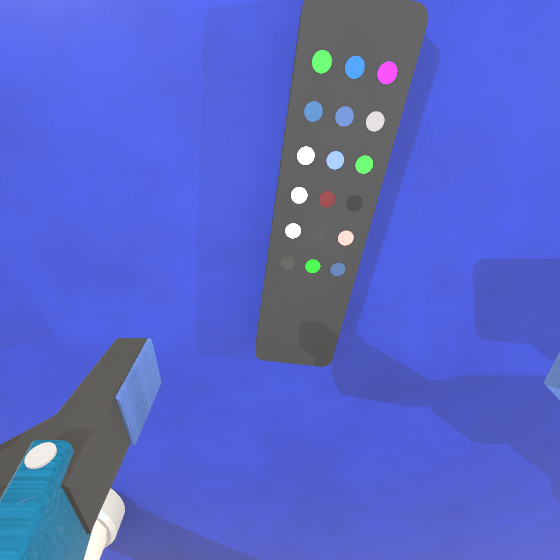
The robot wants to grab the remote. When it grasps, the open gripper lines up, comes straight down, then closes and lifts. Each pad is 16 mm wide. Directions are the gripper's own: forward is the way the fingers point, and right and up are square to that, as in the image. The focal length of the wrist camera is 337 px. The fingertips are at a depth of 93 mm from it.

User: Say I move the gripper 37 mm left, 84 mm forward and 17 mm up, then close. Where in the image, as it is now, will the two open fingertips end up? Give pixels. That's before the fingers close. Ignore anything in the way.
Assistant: (129, 209) and (361, 209)

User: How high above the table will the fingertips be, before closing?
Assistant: 5 mm

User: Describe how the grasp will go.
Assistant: A finger hits the remote on the way in.
